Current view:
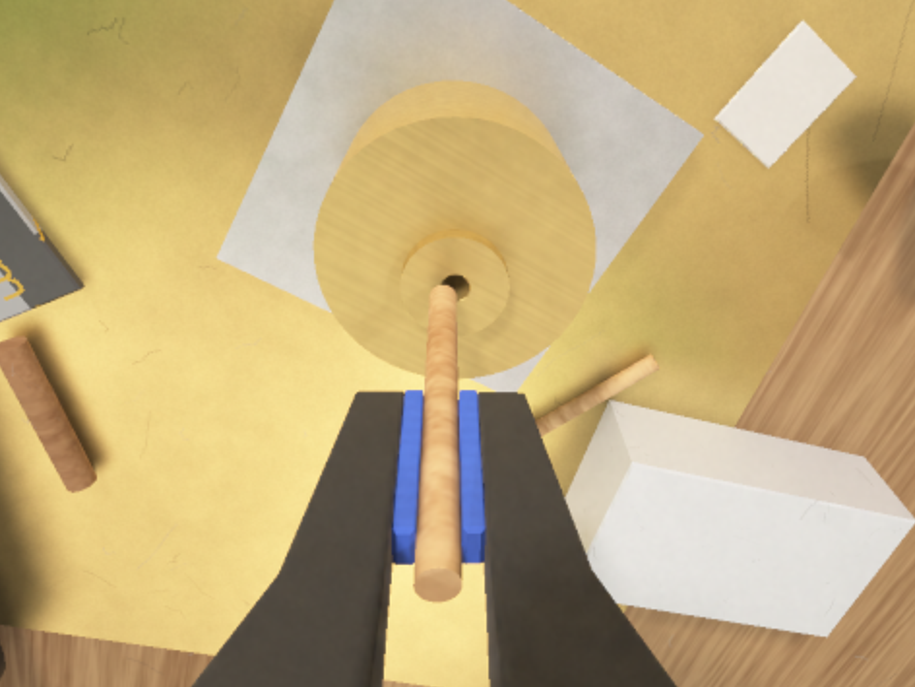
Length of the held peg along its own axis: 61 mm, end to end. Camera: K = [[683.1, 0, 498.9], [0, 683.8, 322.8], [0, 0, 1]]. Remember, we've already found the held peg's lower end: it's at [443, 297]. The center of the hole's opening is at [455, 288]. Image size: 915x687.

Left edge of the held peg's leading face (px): [429, 297]
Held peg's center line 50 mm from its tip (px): [439, 502]
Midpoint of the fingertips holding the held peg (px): [441, 404]
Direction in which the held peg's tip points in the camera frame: [-0.06, -0.48, 0.88]
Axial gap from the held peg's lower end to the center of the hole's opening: 2.3 mm
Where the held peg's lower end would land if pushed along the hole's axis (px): [443, 291]

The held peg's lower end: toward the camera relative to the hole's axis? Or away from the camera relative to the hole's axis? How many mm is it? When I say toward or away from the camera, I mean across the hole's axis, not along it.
Away, 0.5 mm

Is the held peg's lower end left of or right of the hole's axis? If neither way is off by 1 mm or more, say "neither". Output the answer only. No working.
Left

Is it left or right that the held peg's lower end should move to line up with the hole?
Right
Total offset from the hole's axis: 2.2 mm
